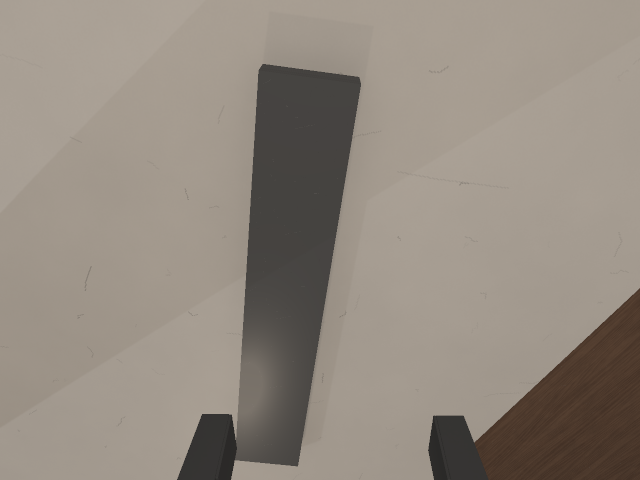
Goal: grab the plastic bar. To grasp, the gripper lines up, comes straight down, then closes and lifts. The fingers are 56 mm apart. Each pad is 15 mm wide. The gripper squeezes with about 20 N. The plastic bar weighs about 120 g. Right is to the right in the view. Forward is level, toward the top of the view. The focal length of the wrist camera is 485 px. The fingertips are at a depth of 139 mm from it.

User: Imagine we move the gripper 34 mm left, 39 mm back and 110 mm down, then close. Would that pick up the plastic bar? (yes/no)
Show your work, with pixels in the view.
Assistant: Open fingertips: (212, 303) and (318, 304)
Their height above the table: 8 mm
Way in: a finger hits the plastic bar at (318, 298).
Answer: no

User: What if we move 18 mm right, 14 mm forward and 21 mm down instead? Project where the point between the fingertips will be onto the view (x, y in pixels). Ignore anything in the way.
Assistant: (390, 345)

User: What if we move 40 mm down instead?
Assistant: (331, 337)

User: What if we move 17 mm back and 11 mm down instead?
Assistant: (331, 437)

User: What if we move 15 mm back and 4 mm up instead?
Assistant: (331, 476)

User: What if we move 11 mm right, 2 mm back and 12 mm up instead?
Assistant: (371, 478)
